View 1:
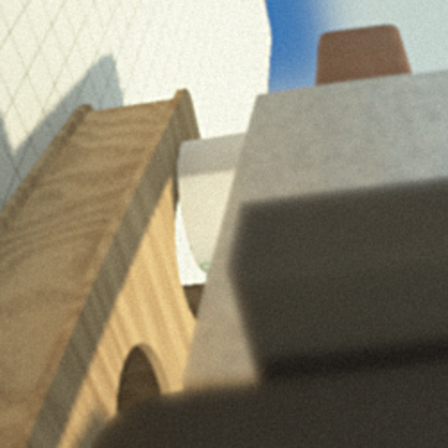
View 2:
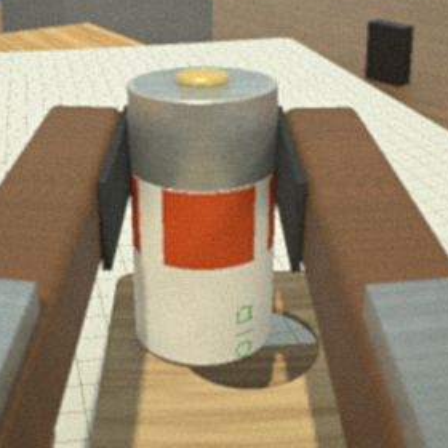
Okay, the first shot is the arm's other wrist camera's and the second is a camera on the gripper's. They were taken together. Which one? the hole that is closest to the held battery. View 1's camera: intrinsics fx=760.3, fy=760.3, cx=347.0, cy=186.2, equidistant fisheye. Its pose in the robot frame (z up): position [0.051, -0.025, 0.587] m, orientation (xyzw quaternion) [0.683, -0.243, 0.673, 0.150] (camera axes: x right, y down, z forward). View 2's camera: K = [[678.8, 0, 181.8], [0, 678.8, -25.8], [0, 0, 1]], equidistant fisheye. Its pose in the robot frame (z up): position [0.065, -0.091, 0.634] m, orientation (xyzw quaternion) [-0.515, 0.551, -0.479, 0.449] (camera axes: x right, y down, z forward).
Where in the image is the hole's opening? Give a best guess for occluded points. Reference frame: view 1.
(196, 256)
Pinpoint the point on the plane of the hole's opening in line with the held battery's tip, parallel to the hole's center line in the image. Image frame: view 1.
(190, 208)
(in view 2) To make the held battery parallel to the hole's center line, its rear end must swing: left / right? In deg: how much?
right, 1°
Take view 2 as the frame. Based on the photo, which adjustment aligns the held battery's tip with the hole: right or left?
right
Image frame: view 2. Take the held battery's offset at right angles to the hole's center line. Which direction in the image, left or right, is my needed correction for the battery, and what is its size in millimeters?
Right, 9 mm
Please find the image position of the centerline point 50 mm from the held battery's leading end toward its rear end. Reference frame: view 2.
(202, 80)
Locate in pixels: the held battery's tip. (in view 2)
(203, 327)
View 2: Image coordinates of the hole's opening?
(248, 343)
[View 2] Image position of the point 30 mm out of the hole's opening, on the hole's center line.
(255, 208)
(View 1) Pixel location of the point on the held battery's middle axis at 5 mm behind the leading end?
(219, 203)
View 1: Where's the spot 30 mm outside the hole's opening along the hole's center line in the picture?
(348, 239)
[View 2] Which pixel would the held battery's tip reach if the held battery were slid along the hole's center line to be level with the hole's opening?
(203, 330)
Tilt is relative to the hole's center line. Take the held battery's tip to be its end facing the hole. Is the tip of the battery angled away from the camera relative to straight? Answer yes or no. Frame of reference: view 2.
no
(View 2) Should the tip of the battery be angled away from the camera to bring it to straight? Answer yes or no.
yes
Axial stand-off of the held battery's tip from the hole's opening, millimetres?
1 mm
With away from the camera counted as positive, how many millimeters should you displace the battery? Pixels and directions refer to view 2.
-4 mm
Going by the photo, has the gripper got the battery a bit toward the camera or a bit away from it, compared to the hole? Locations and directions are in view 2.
A bit away from the camera, 4 mm.
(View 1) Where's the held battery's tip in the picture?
(194, 207)
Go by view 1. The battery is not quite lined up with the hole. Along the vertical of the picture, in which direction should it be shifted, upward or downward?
Downward
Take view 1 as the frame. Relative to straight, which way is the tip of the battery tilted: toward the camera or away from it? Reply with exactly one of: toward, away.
toward
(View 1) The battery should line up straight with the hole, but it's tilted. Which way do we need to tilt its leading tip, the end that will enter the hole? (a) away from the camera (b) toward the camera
a
